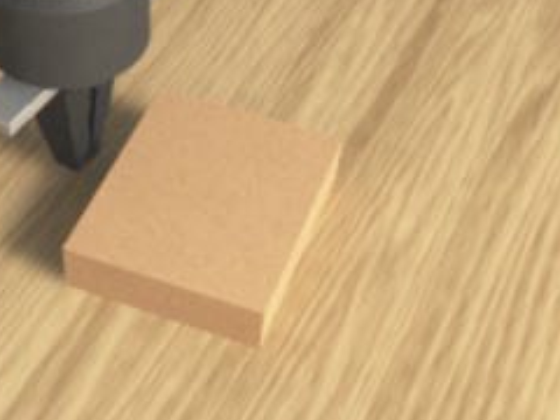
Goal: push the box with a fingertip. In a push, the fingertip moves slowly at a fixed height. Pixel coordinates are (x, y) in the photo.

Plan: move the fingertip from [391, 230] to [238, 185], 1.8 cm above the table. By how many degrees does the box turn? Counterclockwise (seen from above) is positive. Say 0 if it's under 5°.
7
